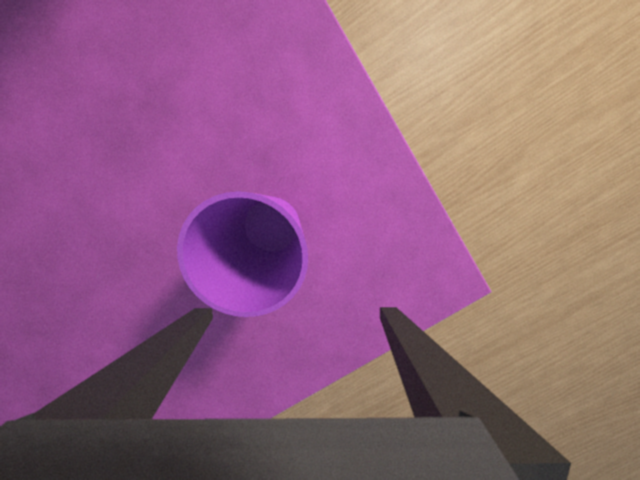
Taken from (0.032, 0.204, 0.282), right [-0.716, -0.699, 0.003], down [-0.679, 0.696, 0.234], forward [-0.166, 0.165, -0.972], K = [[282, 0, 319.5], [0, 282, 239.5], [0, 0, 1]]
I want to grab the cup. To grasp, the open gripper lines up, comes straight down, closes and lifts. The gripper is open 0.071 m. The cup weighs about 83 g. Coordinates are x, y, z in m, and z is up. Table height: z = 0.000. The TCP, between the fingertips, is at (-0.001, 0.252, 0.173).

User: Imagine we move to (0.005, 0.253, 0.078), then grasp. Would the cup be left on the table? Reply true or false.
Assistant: false

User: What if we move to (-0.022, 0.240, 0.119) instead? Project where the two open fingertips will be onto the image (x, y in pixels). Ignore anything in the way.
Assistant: (283, 278) and (399, 278)

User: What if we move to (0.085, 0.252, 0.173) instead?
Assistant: (32, 165) and (222, 165)

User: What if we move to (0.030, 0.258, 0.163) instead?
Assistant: (158, 265) and (318, 264)

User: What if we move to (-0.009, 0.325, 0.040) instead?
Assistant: (222, 299) and (298, 299)

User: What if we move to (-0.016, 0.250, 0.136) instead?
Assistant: (260, 294) and (386, 293)

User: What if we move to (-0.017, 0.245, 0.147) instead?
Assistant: (263, 299) and (400, 299)

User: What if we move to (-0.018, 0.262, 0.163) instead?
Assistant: (234, 338) and (384, 337)

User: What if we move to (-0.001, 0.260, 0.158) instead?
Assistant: (213, 308) and (361, 307)
